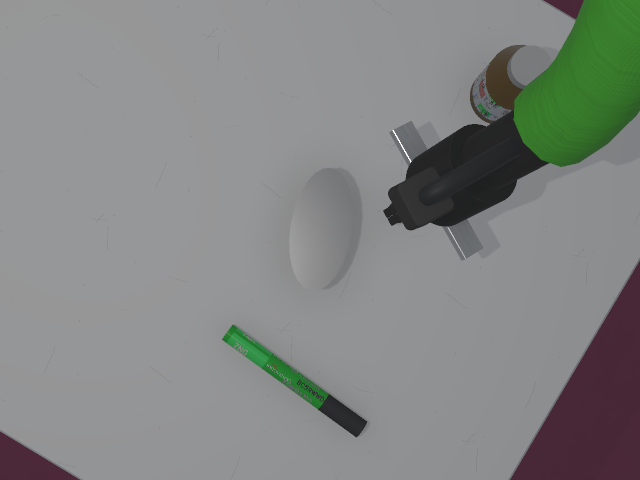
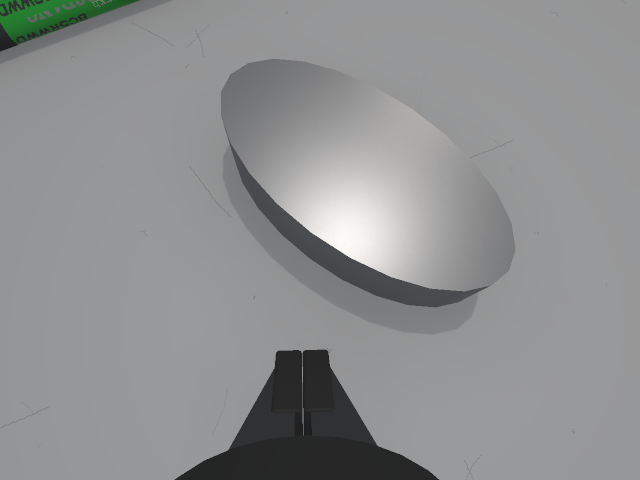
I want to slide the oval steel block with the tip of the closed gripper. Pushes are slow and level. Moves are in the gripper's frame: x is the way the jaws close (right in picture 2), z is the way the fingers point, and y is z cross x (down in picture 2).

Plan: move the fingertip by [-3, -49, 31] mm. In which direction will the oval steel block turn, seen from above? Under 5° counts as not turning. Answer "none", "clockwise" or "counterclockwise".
clockwise

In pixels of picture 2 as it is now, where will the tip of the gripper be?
[289, 194]

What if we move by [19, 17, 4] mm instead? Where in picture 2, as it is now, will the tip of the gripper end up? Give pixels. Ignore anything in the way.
[365, 422]
